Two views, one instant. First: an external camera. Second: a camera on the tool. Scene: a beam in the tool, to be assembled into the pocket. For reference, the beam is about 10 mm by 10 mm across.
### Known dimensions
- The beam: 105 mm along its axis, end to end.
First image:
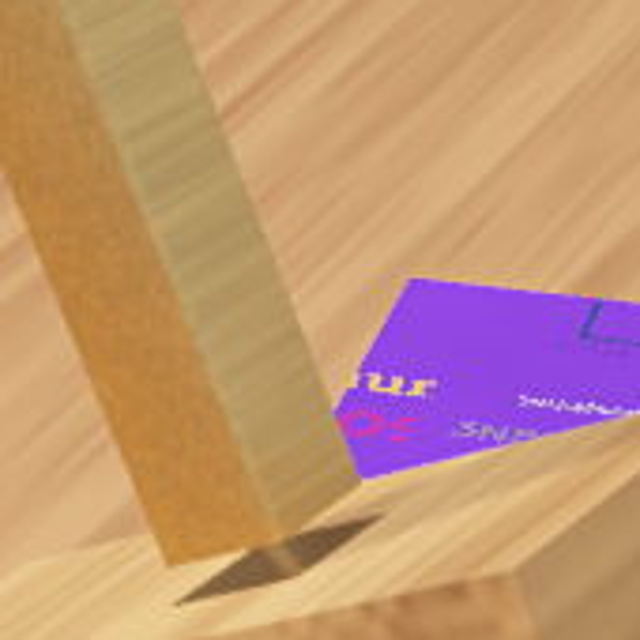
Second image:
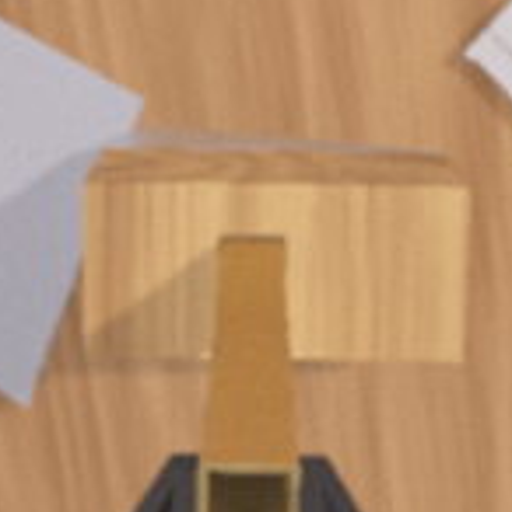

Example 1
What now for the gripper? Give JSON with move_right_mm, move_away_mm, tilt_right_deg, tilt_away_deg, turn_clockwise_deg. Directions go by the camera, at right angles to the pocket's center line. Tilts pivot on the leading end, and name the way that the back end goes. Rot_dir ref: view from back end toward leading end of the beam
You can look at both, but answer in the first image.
{"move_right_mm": 0.0, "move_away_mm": 0.0, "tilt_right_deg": 0, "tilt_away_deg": 0, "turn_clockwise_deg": 0}

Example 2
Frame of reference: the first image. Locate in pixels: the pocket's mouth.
(278, 560)

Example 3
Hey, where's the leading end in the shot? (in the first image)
(264, 525)

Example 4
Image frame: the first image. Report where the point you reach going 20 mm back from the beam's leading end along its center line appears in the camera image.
(144, 226)

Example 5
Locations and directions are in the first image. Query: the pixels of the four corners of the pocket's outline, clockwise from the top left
(167, 608), (260, 542), (389, 512), (297, 578)

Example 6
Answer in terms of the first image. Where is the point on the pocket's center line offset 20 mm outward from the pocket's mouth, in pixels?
(158, 262)

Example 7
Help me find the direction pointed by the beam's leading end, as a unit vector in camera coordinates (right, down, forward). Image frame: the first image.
[0.37, 0.87, 0.33]

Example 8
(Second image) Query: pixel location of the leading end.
(251, 271)

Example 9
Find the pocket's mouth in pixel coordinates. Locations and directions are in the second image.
(251, 267)

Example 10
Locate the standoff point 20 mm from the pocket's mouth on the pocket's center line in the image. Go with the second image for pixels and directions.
(251, 297)

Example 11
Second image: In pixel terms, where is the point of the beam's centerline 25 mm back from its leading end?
(251, 309)

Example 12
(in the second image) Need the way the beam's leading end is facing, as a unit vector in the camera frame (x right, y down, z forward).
[0.04, -0.28, 0.96]

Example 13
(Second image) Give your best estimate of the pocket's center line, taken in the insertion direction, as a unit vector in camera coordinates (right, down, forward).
[0.04, -0.28, 0.96]

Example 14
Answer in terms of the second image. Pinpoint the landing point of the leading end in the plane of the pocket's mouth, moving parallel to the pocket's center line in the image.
(251, 267)

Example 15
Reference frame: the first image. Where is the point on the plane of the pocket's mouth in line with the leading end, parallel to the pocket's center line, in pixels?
(278, 560)
